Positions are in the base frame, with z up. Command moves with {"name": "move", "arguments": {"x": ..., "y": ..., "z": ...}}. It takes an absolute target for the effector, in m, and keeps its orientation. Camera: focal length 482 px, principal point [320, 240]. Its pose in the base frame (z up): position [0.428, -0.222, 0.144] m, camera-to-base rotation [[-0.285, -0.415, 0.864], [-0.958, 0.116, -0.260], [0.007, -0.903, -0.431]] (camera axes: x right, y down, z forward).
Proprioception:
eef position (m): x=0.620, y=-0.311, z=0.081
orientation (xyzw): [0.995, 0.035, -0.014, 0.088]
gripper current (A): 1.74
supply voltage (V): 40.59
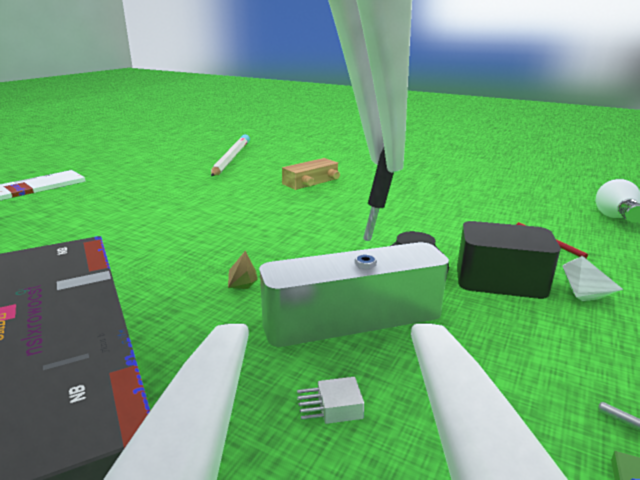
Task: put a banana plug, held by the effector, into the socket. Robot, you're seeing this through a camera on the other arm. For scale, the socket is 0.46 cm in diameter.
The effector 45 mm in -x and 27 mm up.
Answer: {"name": "move", "arguments": {"x": 0.575, "y": -0.311, "z": 0.108}}

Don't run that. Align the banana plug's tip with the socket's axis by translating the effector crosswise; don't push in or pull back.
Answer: {"name": "move", "arguments": {"x": 0.619, "y": -0.310, "z": 0.081}}
